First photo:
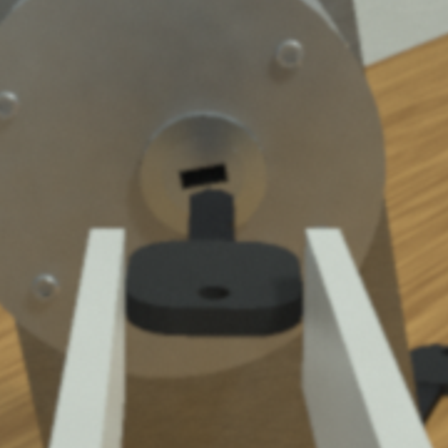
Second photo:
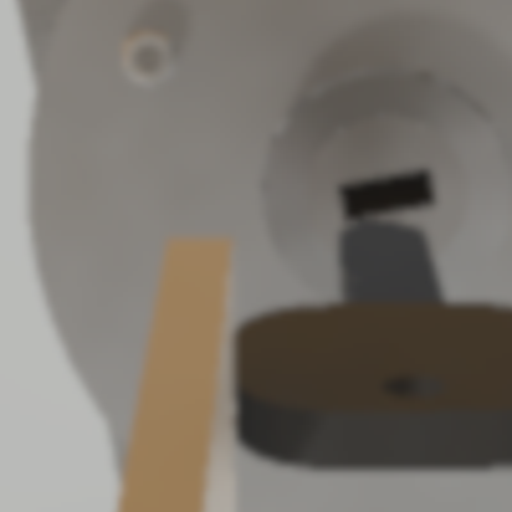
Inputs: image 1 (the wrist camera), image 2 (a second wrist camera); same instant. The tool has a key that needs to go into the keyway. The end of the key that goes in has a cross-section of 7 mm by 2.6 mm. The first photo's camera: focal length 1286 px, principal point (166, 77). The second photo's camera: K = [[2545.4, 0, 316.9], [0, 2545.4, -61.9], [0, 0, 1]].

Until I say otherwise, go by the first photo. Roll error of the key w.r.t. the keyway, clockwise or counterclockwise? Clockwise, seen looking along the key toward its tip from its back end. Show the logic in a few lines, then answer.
Across its tip, its midline runs from (206, 196) to (220, 197)
Matched to the keyway, that would run from (206, 198) to (220, 195)
So it's rolled about 11° clockwise
=> clockwise
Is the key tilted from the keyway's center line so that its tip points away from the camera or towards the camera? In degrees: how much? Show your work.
If it were straight, the key would be seen about 18° from end-on
It's seen about 19° from end-on
Its back end leans 19 - 18 = 1° away from the camera, so its tip points towards the camera
=> towards, 1 degree
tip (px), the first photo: (213, 196)
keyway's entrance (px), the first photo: (203, 176)
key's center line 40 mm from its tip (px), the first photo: (213, 306)
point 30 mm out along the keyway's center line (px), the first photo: (206, 240)
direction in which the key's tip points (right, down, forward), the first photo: [0.03, -0.23, 0.97]
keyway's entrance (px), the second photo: (387, 194)
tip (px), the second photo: (375, 236)
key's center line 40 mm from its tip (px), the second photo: (413, 415)
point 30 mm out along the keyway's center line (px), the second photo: (406, 315)
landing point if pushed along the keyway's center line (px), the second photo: (370, 196)
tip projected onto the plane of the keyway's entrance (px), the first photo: (212, 175)
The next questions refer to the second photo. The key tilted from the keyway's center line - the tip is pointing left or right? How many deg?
left, 1 degree
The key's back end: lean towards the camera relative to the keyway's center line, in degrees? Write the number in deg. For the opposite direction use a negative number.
1
